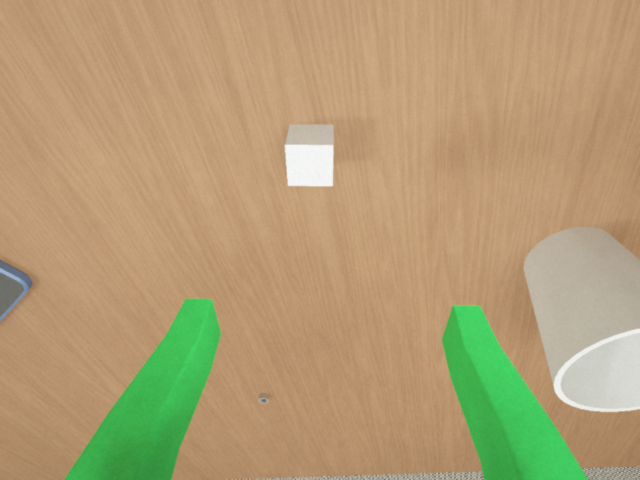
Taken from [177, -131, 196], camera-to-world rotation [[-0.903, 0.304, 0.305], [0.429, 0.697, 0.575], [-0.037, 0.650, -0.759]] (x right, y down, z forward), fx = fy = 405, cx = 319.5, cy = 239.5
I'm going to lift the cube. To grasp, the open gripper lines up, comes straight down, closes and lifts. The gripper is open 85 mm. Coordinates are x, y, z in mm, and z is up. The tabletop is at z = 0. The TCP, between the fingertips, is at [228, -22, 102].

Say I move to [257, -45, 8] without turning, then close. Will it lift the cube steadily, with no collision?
Yes.
